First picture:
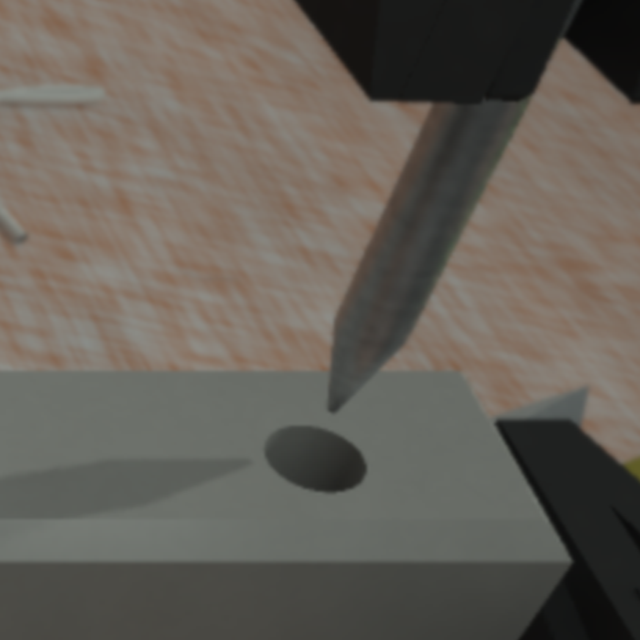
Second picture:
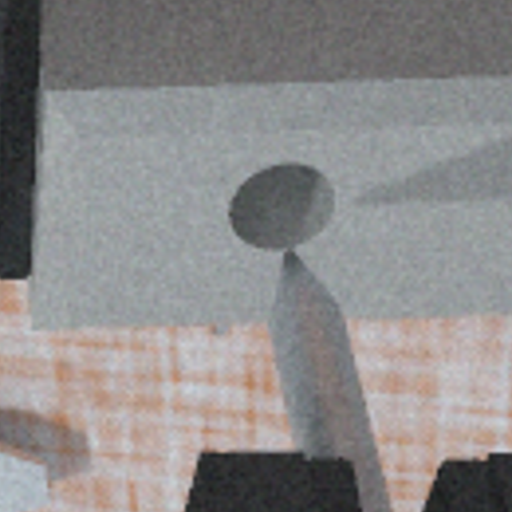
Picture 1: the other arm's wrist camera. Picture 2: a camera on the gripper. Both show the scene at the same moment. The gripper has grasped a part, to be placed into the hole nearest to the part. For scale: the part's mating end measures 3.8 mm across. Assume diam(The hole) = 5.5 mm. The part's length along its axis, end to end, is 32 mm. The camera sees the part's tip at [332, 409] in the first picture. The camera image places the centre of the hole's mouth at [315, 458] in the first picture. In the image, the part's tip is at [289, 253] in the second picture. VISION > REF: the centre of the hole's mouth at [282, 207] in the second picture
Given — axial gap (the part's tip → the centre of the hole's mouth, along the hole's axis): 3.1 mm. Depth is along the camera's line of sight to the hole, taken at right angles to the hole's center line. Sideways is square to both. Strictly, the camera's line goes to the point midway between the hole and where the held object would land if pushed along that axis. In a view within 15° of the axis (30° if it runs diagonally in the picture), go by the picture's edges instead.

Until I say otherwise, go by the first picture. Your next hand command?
It's lined up and straight, so slide it straight in.
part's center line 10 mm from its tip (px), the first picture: [404, 258]
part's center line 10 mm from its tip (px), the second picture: [319, 381]
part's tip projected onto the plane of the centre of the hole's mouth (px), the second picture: [280, 216]
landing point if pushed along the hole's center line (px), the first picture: [312, 451]
